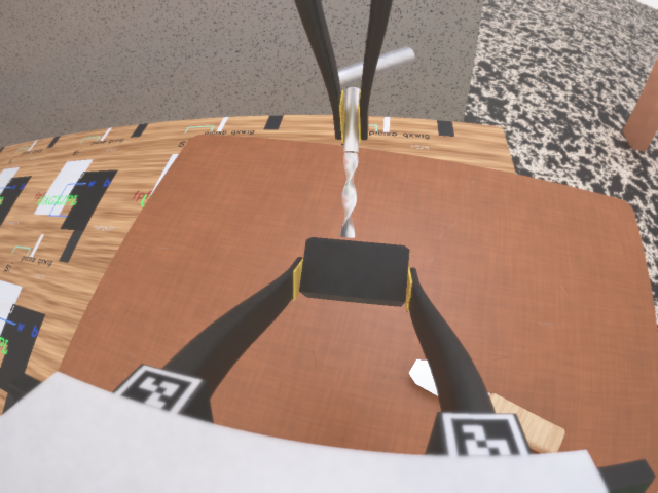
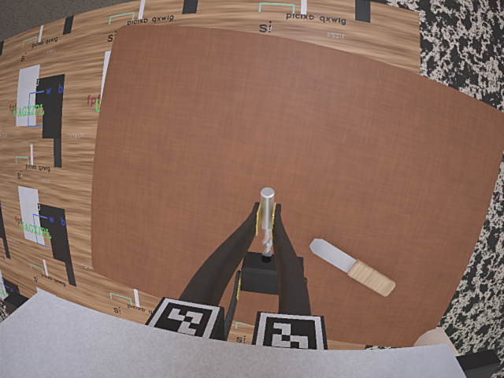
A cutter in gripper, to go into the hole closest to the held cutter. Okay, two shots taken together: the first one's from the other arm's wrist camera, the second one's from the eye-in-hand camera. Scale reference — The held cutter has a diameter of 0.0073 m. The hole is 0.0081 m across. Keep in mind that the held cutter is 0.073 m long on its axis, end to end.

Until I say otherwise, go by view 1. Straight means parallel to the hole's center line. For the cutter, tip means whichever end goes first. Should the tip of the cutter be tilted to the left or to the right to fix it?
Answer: The tip should be tilted to the left.
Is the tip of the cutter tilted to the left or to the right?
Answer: The tip is tilted to the right.
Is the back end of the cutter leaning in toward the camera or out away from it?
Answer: toward
